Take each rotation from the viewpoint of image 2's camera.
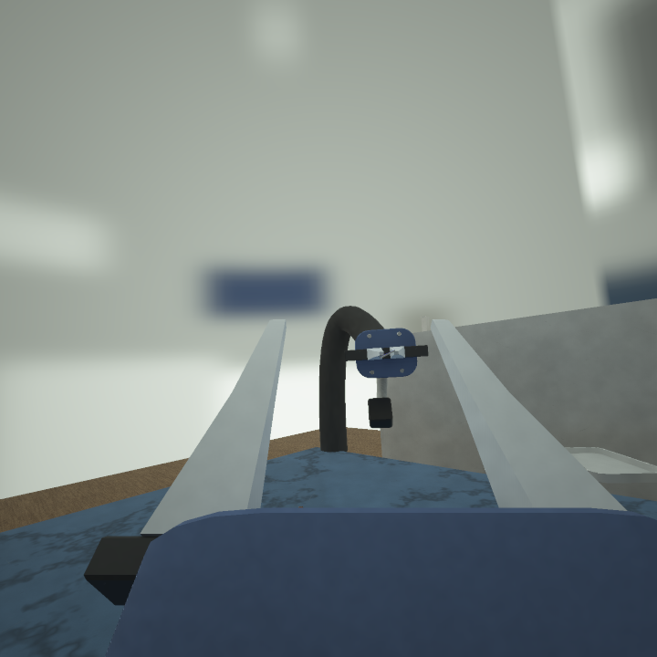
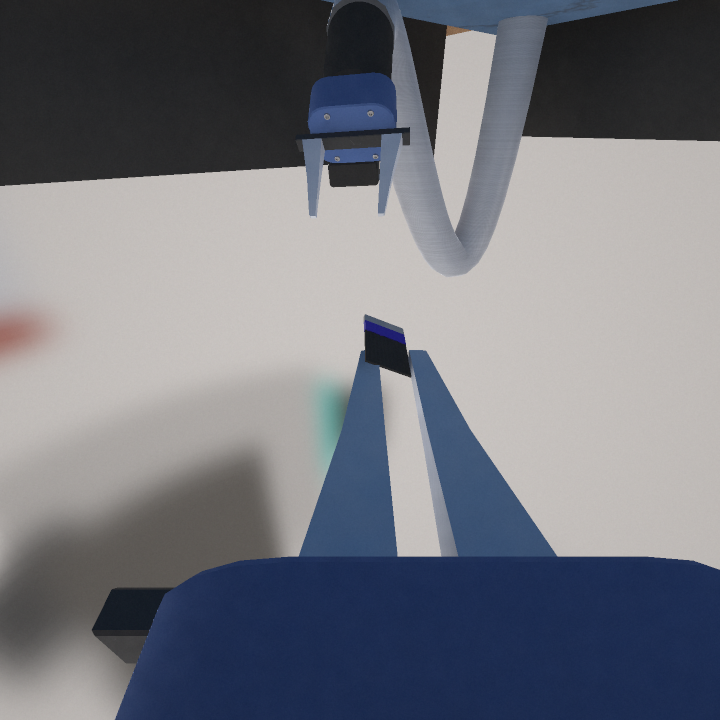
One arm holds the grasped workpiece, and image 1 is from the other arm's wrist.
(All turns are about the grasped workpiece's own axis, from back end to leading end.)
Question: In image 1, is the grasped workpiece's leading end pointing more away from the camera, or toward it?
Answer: Toward
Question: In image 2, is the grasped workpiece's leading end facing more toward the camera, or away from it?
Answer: Away
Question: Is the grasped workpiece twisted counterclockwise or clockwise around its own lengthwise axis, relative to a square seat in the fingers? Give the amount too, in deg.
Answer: 23° clockwise
